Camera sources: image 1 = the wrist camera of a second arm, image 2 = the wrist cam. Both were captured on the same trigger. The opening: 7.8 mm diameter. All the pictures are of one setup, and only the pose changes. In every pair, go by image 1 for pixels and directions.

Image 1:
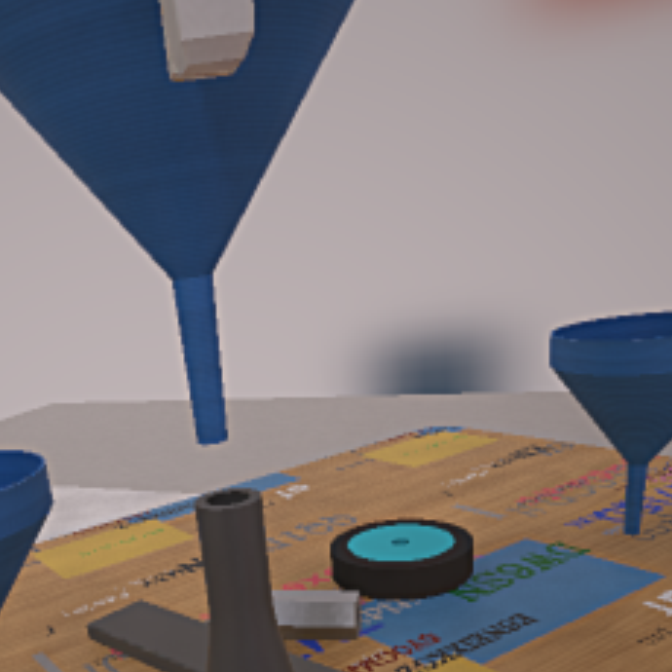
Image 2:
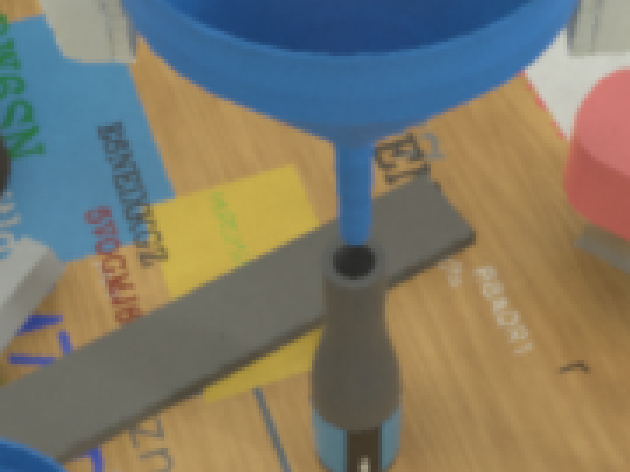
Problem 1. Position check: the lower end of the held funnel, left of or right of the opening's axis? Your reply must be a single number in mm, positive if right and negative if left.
-1
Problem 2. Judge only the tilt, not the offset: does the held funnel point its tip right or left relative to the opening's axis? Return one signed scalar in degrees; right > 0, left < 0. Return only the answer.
0
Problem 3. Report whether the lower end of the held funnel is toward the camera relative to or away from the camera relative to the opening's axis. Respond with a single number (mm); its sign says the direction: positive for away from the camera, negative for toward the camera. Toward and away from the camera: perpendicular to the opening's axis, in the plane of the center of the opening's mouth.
0
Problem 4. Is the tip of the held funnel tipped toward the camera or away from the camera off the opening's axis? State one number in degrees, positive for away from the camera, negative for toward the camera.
0
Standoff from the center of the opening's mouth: 10 mm

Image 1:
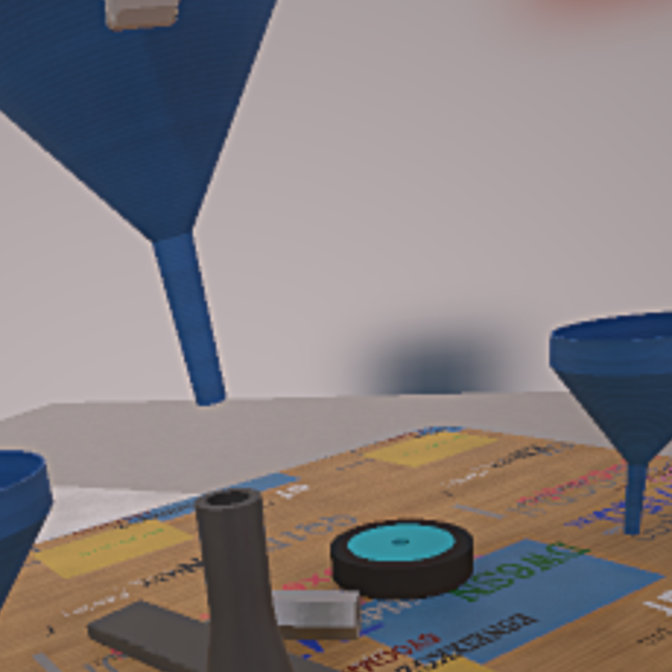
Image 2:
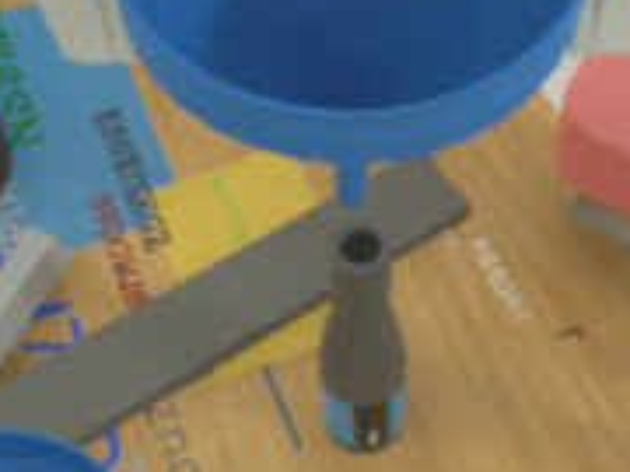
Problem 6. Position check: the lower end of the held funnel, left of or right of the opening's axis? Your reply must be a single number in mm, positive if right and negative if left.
-1
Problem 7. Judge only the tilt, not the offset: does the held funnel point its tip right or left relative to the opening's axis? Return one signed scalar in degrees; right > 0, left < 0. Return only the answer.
7
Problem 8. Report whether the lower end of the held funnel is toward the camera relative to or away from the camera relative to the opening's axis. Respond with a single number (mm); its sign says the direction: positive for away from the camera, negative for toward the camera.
1
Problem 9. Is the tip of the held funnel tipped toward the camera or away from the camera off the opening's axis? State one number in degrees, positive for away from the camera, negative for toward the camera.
2
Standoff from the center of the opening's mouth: 16 mm

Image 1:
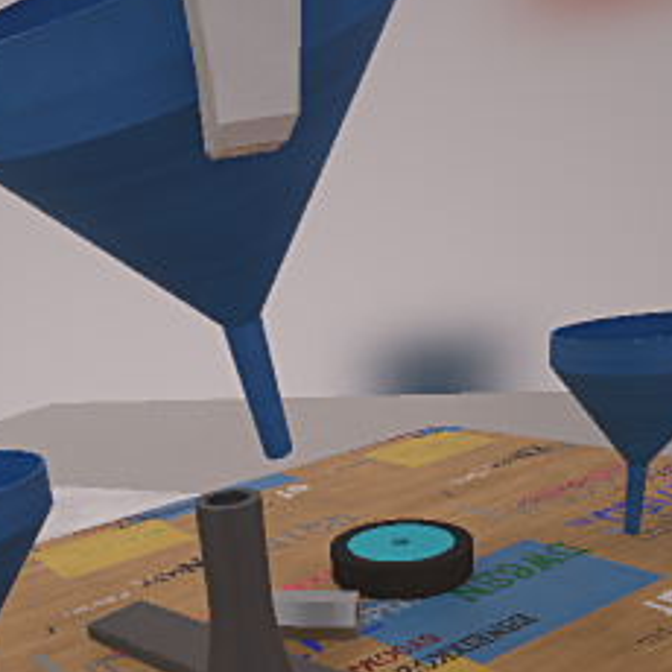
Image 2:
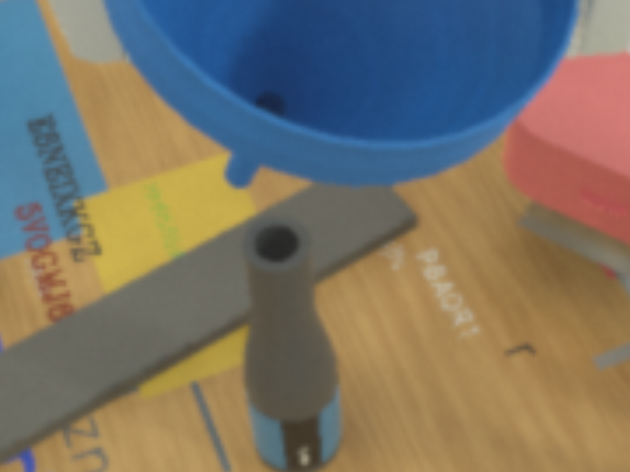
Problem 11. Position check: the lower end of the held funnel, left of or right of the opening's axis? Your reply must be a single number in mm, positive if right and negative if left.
10
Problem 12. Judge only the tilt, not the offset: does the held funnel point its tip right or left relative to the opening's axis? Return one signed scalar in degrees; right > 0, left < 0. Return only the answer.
10
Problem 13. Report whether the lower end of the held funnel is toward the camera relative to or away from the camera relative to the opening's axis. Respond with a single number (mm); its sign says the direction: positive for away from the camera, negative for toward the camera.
8
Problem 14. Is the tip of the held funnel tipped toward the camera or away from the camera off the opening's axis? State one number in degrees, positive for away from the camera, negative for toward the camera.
19
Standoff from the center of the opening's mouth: 5 mm

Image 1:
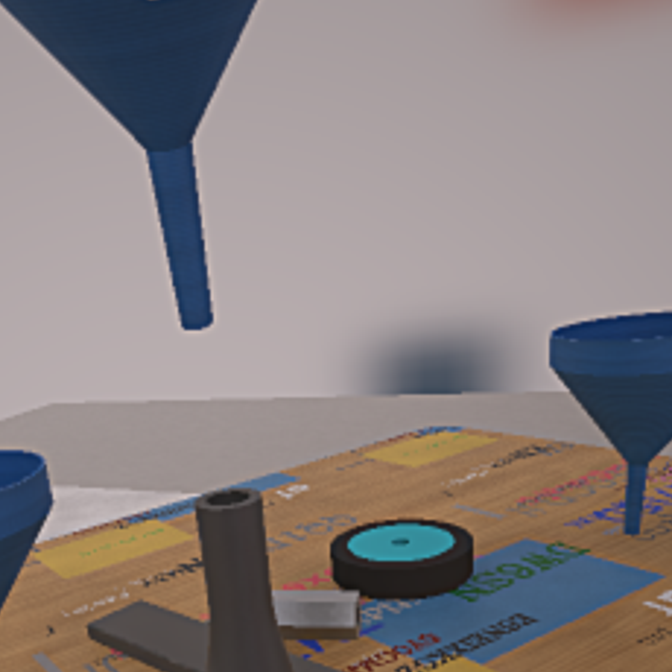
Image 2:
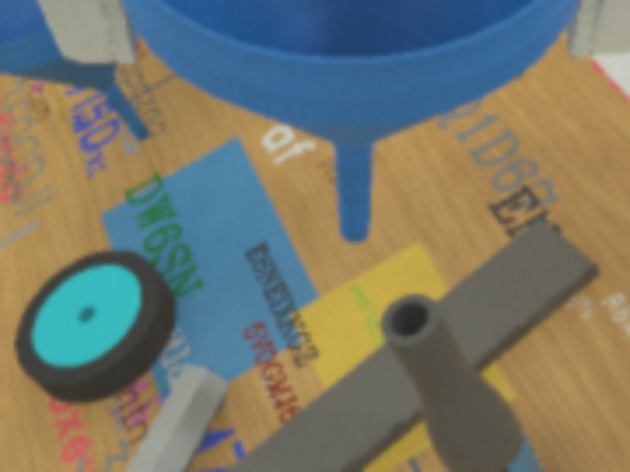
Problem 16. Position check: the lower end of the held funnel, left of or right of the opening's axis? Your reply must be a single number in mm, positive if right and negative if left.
-1
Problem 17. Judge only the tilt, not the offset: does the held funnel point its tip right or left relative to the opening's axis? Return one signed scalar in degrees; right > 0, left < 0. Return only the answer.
2
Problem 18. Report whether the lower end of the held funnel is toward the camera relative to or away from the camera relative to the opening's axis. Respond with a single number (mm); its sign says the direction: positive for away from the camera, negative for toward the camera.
0
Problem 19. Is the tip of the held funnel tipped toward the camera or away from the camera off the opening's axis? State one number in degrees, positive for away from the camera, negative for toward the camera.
21
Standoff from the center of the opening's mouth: 29 mm

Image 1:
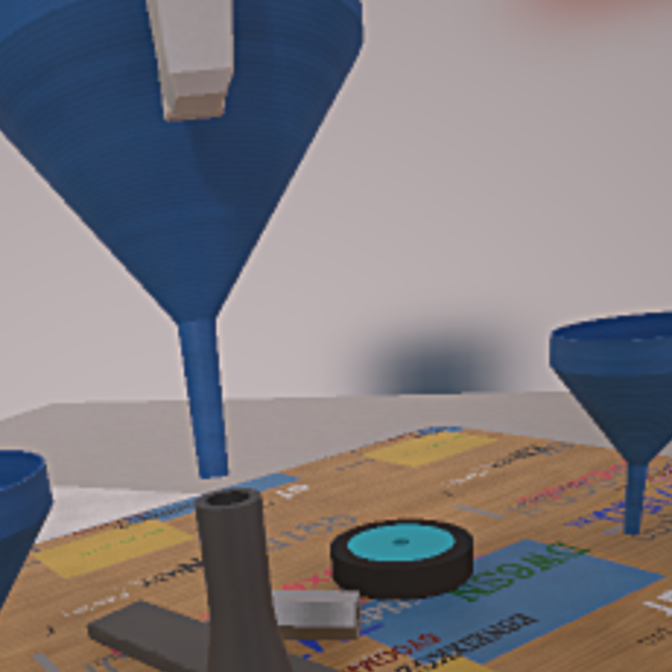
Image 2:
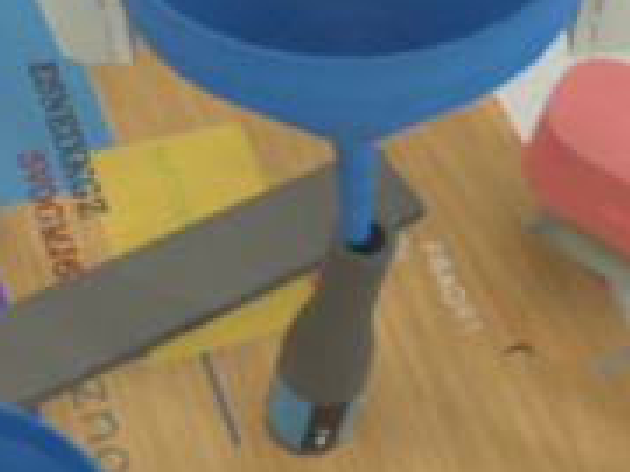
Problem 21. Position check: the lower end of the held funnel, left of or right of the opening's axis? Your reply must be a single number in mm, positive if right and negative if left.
-2
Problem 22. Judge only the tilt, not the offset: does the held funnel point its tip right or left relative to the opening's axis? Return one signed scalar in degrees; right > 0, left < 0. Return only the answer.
0
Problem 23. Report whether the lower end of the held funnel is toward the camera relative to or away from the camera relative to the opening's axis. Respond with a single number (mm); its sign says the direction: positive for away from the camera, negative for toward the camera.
2
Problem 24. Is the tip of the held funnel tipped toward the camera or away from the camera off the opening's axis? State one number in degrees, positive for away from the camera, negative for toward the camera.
-10
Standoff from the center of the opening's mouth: 3 mm
